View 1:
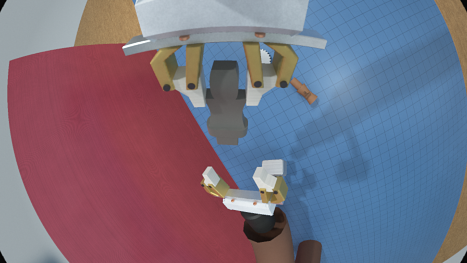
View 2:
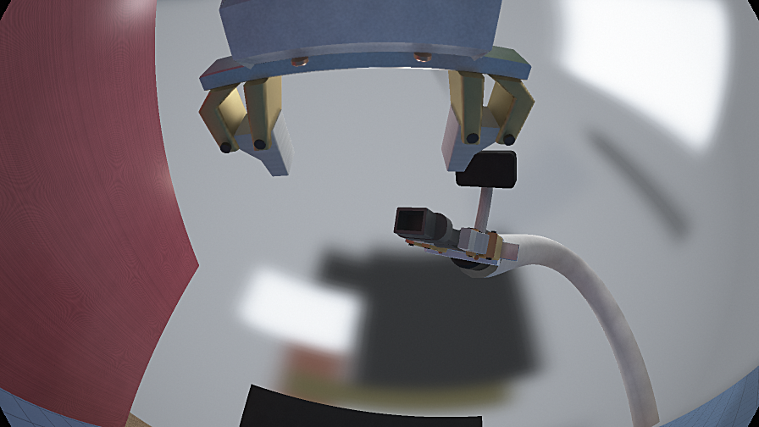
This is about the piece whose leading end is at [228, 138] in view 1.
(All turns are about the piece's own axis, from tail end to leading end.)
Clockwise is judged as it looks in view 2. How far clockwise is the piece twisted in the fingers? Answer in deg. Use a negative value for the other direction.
-5
